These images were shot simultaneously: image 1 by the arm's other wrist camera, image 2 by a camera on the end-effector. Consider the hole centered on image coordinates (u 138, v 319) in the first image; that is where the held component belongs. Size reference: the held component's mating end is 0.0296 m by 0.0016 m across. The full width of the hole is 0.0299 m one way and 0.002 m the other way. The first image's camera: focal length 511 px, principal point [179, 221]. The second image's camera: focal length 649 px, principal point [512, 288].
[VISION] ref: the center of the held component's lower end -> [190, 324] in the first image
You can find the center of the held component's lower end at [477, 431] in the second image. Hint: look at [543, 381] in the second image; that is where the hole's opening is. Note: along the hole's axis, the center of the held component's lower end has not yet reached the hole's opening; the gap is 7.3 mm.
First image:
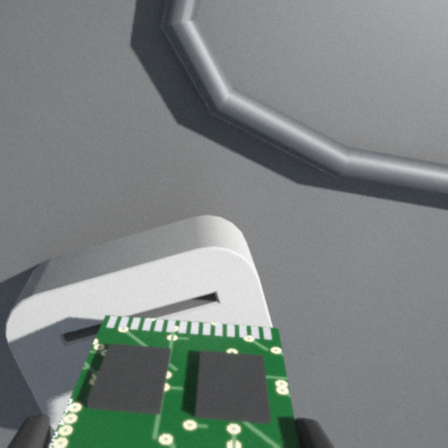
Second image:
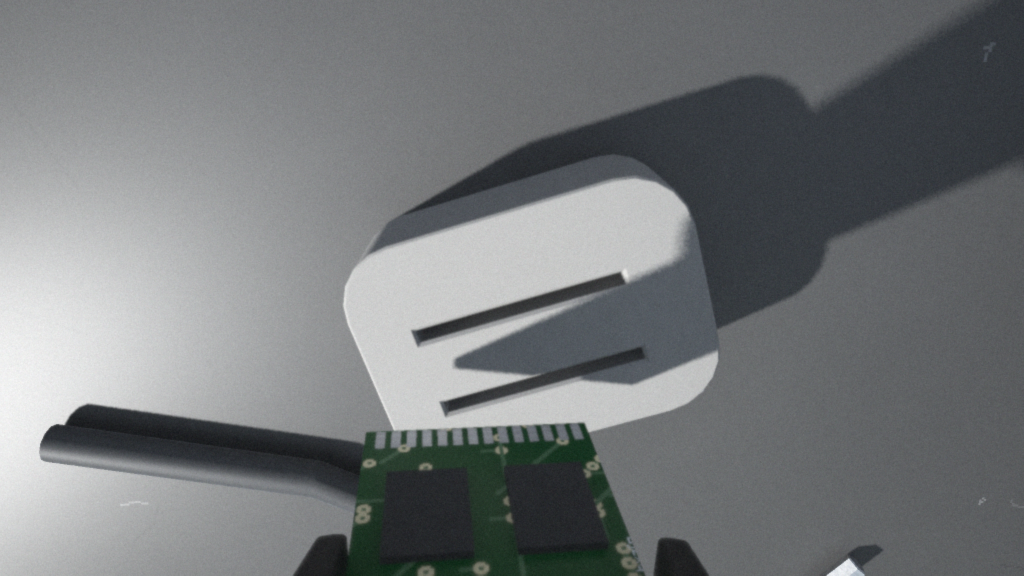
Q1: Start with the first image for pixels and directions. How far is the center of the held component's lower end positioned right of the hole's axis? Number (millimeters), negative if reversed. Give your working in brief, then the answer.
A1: Leading end at [190, 324], hole at [138, 319]
Gap along the axis ≈ 7.3 mm
Pushed straight in, it lands at [189, 302]
Its miss has a component of 50.0 px right
Scale that way ≈ 5.38 px/mm
Offset = 50.0 / 5.38 = 9.3 mm
So: 9.3
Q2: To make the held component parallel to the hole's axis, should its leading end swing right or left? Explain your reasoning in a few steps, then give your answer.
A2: Leading end at [190, 324]
20 mm back along its center line: [181, 403]
If it were straight, that would be at [196, 406]
The difference has a component of 15.4 px left
At about 7.4 px/mm, that's 15.4 / 7.4 = 2.1 mm
Its rear end leans asin(2.1 / 20) = 6° that way, so its leading end points right
So: left
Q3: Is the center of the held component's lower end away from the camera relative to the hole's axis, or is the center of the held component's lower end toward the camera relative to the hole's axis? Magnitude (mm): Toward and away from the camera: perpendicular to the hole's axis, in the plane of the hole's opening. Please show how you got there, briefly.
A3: The first image: leading end at [190, 324], hole at [138, 319]
The second image: leading end at [477, 431], hole at [543, 381]
Let g be the gap along the axis, d the offset away from the first image's camera, and s the offset to the right in the first image
s ≈ 9.3 mm
In the first image it looks 0.1 mm out along the axis: 0.53 g + 0.84 d - 0.08 s = 0.1
In the second image it looks 5.5 mm out along the axis: 0.5 g - 0.86 d - 0.14 s = 5.5
Solving: g = 7.4 mm, d = -3.6 mm
So: 3.6 mm toward
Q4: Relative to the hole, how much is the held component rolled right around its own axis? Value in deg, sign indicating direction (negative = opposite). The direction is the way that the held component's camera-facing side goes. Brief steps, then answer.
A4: Across its leading end, its midline runs from [105, 318] to [277, 331]
Matched to the hole, that would run from [110, 342] to [275, 306]
So it's rolled about 19° right
So: 19
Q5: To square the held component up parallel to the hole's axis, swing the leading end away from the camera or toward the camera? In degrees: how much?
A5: 1 deg toward
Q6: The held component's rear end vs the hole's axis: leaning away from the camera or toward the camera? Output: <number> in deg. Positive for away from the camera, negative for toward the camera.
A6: -1
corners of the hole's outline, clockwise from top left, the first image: [62, 335], [214, 293], [217, 302], [65, 343]
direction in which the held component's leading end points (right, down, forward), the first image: [0.09, -0.34, 0.94]
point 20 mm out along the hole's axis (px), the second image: [554, 467]
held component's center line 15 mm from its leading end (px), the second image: [487, 506]
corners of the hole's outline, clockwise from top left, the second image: [443, 403], [642, 348], [645, 360], [447, 414]
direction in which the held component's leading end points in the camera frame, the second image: [-0.12, -0.38, 0.92]
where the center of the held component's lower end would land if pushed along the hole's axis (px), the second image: [478, 402]
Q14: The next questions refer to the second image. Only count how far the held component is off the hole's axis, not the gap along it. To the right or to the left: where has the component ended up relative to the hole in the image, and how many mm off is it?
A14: To the left, 9.5 mm
